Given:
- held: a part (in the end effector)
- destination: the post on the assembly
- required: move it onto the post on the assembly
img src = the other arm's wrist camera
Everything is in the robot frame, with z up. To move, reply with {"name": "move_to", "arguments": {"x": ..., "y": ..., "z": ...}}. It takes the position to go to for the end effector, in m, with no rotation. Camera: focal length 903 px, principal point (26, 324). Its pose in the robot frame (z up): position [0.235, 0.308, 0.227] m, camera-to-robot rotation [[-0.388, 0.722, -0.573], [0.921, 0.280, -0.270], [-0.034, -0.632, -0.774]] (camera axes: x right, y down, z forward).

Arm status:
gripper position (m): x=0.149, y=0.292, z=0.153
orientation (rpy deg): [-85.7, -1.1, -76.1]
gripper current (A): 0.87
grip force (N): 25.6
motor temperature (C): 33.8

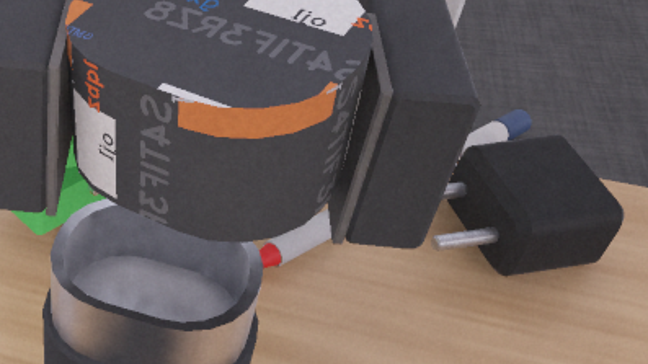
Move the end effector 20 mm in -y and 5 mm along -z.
{"name": "move_to", "arguments": {"x": 0.149, "y": 0.272, "z": 0.148}}

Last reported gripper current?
0.87 A
